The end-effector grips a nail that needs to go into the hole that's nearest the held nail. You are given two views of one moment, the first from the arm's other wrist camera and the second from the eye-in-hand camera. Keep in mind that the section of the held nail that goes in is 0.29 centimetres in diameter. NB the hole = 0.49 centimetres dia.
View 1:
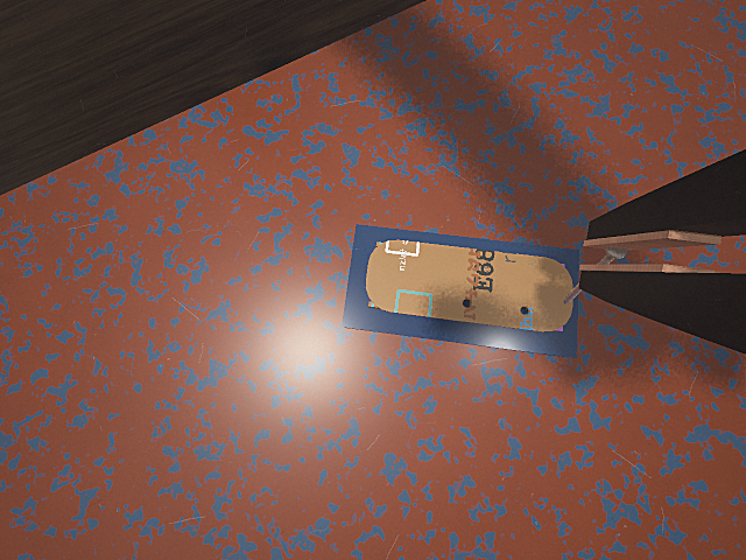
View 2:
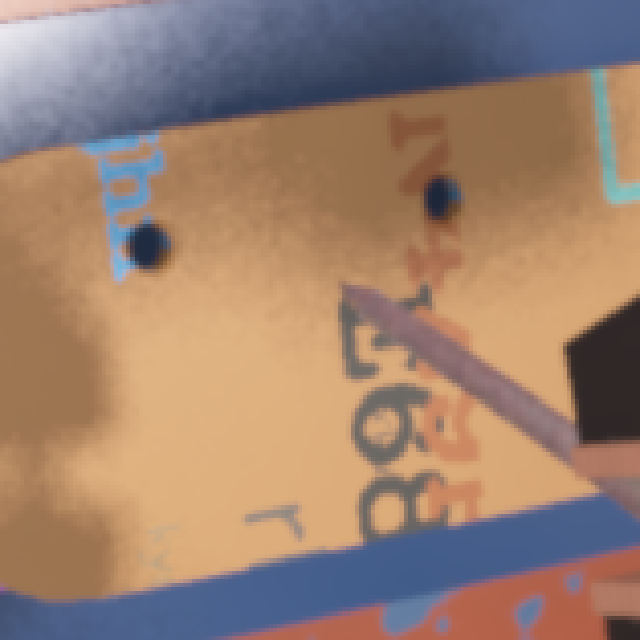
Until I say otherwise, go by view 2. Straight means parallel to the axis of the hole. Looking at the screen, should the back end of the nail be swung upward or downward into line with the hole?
upward
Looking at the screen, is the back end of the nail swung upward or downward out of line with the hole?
downward
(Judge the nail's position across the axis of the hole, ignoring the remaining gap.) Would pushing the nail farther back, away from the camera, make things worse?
Yes
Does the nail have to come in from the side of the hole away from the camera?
Yes
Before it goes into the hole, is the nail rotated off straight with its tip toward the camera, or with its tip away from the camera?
It's rotated with its tip toward the camera.
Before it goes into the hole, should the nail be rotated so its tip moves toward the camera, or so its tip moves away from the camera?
It should be rotated so its tip moves away from the camera.
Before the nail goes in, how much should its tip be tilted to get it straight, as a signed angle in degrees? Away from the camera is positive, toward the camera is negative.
+14°
